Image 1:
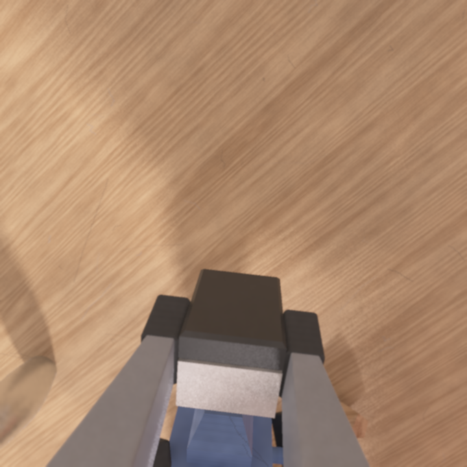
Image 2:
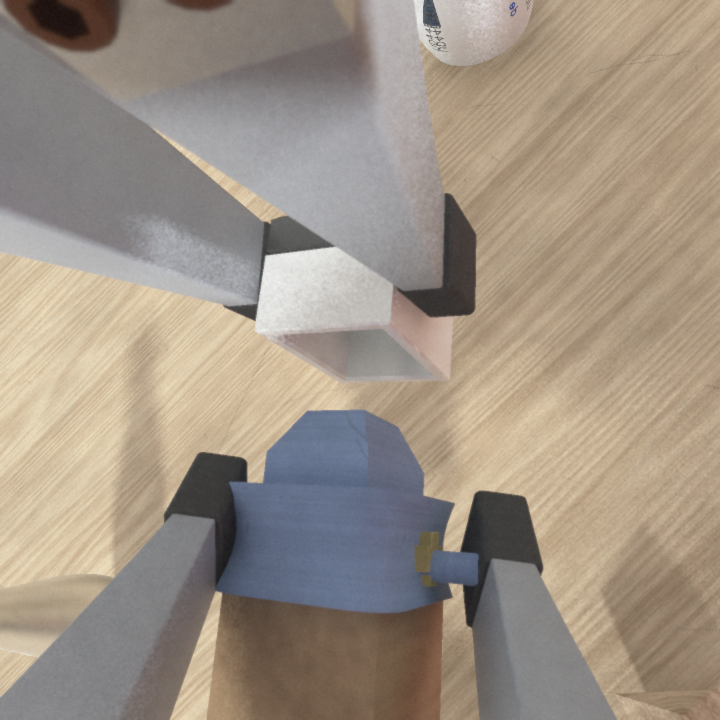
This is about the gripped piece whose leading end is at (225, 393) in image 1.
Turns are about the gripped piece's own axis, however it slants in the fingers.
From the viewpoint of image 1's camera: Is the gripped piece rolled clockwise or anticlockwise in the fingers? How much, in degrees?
25° clockwise
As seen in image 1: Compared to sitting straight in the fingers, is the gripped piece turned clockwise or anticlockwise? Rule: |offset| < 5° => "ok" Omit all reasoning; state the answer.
clockwise
